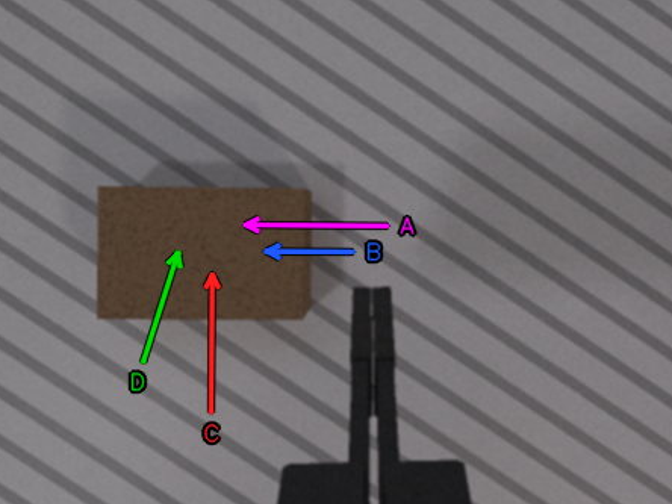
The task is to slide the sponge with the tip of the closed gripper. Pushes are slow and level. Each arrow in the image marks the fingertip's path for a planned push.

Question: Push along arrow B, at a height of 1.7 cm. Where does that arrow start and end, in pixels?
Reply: From (352, 251) to (266, 251)

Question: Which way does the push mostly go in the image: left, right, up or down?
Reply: left

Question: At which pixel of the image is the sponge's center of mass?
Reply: (211, 251)

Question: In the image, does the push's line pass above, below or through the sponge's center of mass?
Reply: Through it

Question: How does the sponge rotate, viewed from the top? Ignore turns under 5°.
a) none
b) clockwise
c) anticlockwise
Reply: a
